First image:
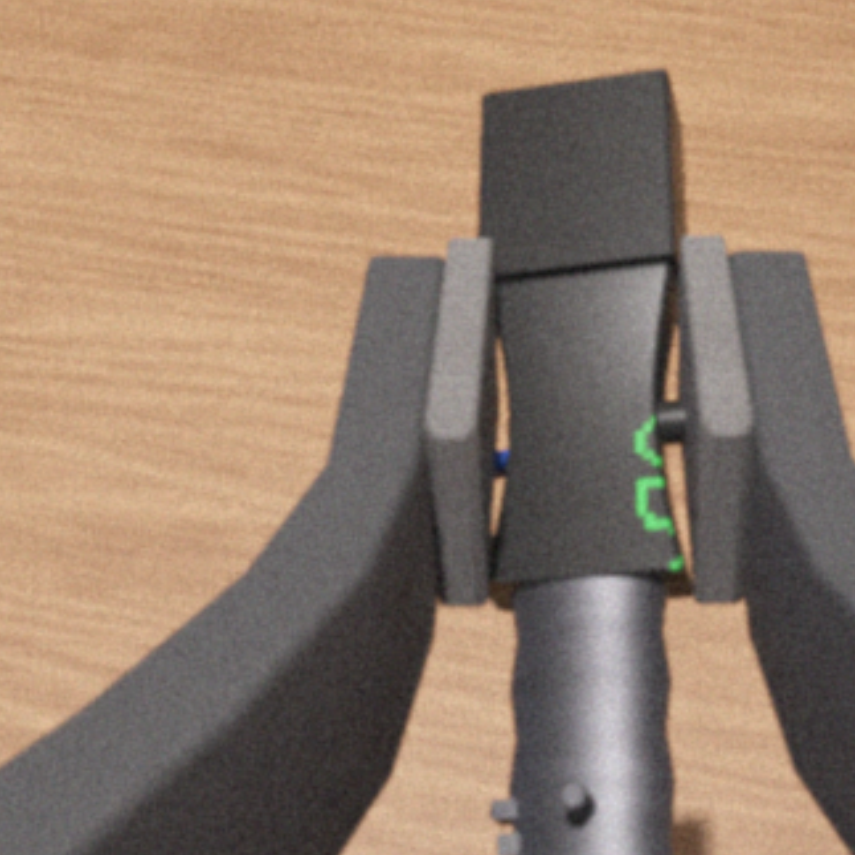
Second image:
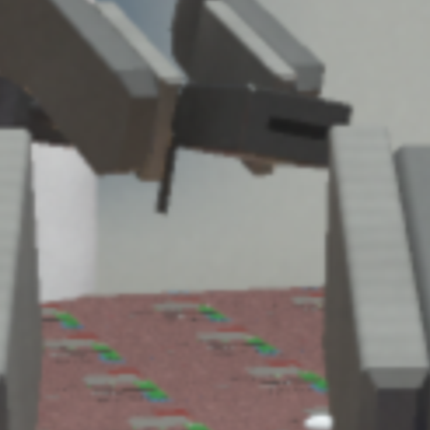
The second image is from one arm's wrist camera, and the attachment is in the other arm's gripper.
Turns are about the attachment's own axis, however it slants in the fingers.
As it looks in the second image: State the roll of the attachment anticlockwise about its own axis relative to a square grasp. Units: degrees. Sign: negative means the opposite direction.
-11
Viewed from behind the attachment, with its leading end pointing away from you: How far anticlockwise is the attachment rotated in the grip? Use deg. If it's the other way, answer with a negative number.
11
